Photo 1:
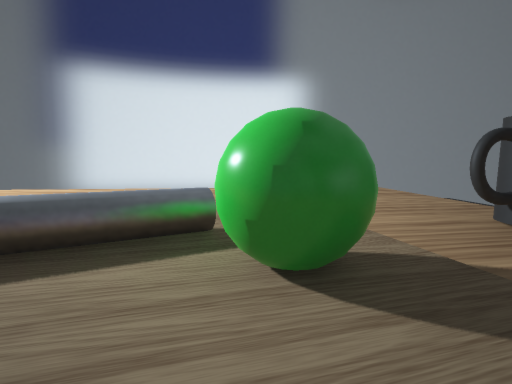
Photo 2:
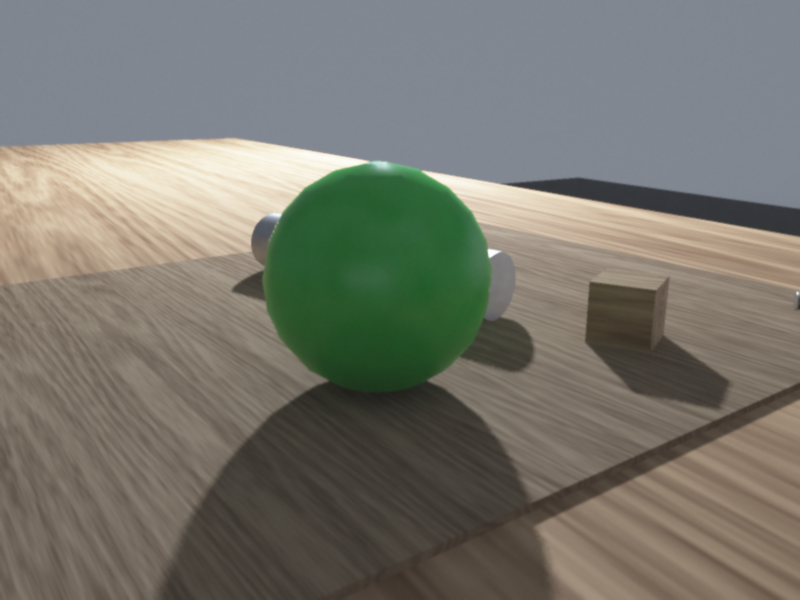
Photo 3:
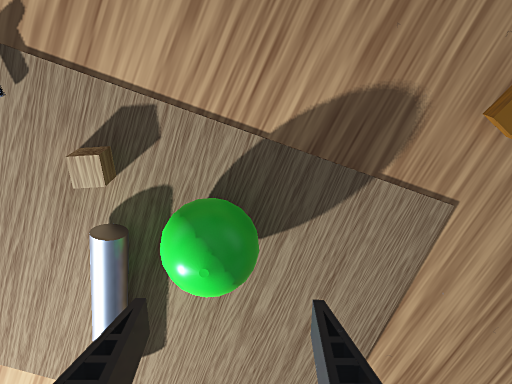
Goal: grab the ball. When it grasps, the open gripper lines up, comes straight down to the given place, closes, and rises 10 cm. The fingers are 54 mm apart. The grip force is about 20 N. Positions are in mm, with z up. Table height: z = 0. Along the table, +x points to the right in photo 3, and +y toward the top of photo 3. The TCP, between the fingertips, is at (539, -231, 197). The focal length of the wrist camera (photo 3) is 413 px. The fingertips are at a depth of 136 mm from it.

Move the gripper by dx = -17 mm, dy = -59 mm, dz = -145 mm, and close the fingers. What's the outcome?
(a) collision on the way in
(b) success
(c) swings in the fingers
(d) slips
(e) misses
a

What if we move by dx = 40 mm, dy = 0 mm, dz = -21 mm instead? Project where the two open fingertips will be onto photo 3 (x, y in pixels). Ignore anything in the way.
(267, 281) and (411, 283)

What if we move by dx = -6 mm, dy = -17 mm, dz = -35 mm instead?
(158, 295) and (285, 297)

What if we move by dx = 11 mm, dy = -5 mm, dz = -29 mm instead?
(196, 280) and (331, 281)

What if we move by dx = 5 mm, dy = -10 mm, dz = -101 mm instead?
(204, 217) and (299, 217)
